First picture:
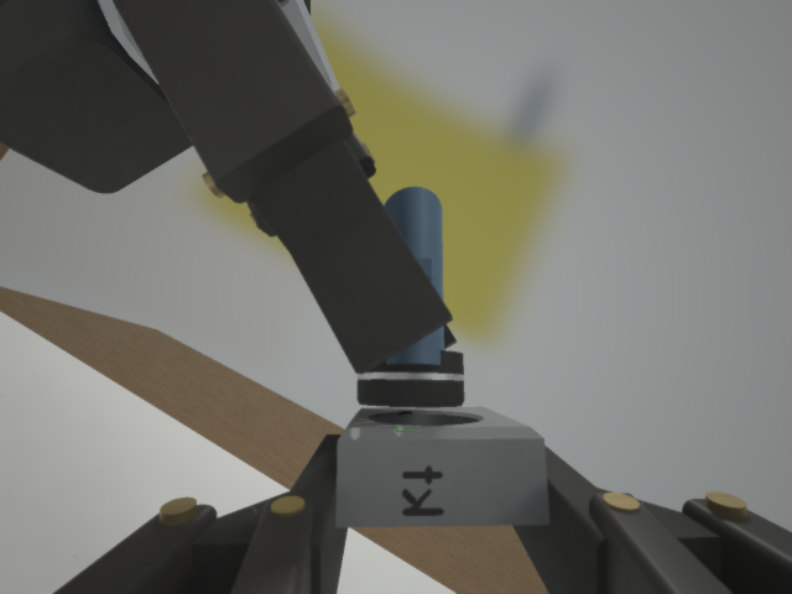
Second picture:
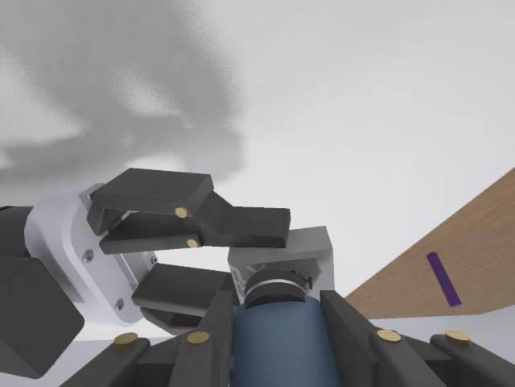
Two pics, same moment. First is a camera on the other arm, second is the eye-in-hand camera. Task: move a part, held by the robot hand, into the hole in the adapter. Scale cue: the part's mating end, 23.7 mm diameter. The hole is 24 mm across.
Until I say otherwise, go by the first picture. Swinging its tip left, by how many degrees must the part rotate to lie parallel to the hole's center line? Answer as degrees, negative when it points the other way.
-1
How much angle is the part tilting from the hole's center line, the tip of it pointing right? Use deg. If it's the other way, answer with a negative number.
-1
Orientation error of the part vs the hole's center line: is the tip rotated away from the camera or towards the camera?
Towards
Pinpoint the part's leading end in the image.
x=410, y=404
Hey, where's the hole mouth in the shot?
x=425, y=417
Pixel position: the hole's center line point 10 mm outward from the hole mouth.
x=424, y=370
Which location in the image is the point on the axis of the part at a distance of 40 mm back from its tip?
x=411, y=234
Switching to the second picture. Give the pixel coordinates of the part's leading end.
x=274, y=289
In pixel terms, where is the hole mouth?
x=276, y=290
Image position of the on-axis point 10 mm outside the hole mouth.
x=277, y=312
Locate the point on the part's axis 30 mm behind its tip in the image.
x=282, y=375
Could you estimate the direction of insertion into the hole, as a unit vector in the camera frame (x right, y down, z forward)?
[0.04, -0.49, 0.87]
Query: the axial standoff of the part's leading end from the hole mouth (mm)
2.7 mm
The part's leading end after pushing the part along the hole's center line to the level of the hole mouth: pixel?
x=274, y=284
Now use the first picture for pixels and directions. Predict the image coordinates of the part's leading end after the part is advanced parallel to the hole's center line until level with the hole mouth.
x=410, y=417
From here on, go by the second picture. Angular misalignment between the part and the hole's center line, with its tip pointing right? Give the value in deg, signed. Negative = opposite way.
-3
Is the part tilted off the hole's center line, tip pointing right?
No
